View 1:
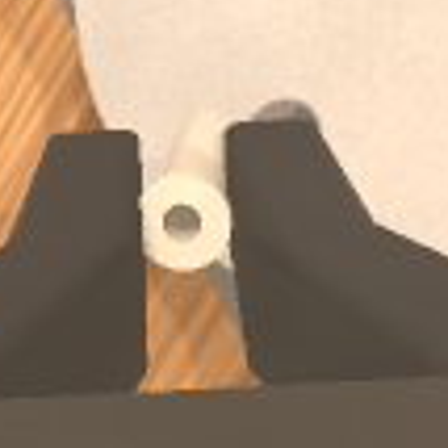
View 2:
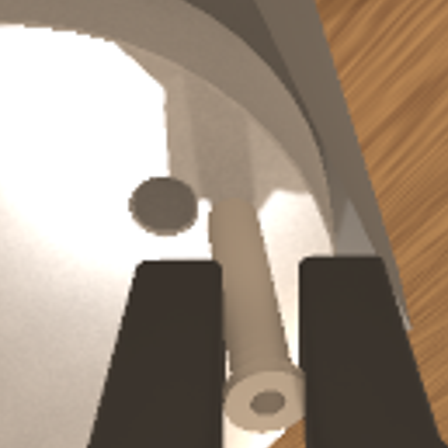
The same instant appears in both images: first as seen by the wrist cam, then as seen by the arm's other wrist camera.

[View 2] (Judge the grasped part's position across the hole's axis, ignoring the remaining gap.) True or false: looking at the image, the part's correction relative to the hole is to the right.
False
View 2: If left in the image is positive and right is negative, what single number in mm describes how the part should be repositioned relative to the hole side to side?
+9 mm
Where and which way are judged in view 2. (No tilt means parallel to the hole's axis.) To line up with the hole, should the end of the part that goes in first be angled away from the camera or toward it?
away
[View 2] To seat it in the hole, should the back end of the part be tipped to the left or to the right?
left
